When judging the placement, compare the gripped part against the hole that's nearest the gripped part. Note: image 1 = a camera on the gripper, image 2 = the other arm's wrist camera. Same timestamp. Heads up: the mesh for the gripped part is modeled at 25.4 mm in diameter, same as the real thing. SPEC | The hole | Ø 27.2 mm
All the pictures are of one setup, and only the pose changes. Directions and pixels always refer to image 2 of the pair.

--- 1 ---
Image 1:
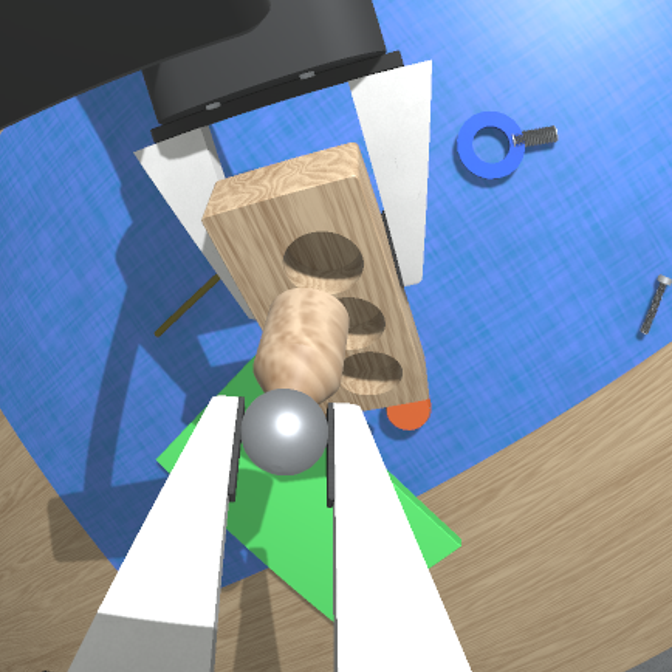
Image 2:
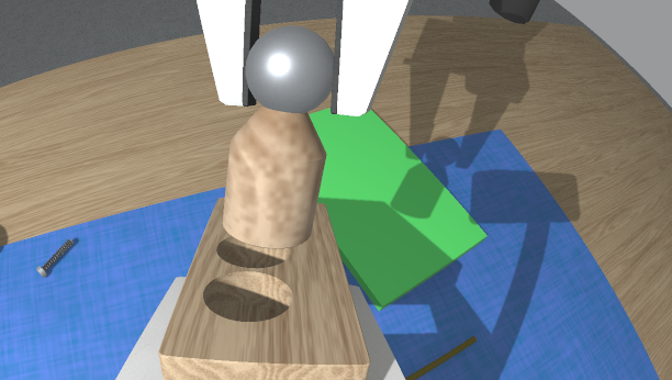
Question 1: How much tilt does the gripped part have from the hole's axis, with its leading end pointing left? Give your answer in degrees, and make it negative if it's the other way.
4.5
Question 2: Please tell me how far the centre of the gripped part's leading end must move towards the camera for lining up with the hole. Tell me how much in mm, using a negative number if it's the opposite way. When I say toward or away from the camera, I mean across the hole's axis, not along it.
3
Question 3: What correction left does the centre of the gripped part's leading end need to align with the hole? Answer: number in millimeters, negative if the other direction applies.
5
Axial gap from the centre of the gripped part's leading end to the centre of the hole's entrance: 21 mm

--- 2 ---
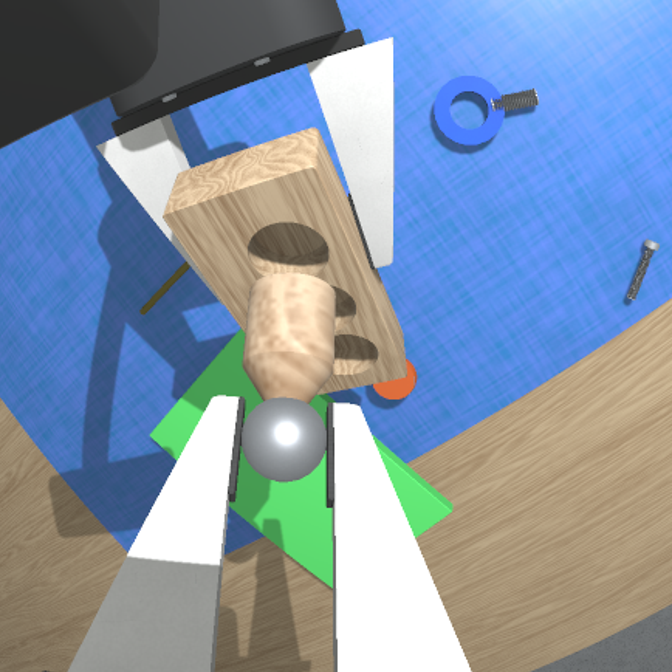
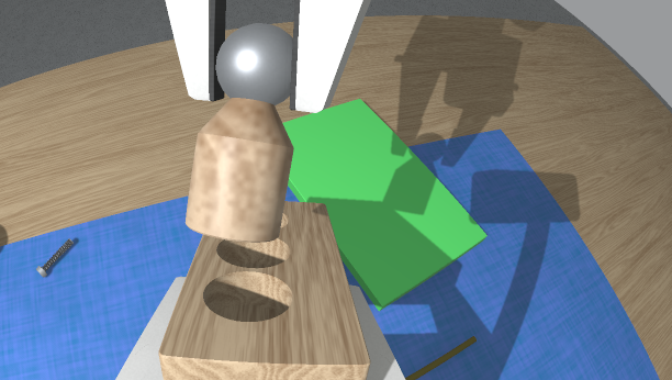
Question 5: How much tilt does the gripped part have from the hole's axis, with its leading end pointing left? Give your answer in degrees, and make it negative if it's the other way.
6.9
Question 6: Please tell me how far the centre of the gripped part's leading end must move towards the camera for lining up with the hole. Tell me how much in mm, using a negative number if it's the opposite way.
-3
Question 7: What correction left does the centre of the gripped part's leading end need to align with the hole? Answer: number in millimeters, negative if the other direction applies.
-5
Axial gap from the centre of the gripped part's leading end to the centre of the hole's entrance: 23 mm

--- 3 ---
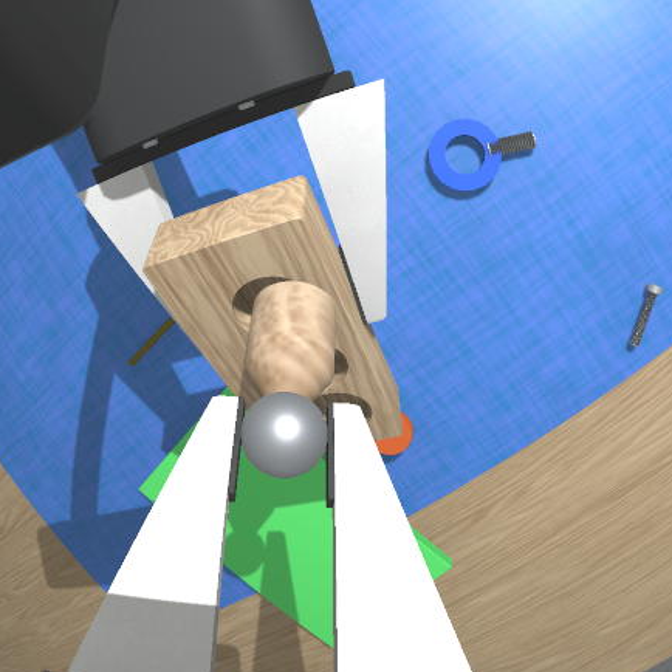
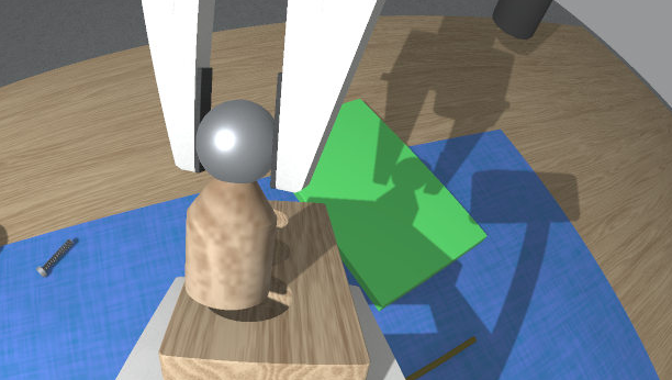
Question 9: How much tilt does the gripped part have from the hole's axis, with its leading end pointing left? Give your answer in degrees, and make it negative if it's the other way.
3.3
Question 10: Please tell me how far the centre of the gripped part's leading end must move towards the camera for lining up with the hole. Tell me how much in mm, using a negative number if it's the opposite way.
1
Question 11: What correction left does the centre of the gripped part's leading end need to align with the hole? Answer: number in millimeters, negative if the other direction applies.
-6
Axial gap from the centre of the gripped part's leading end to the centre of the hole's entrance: 1 mm
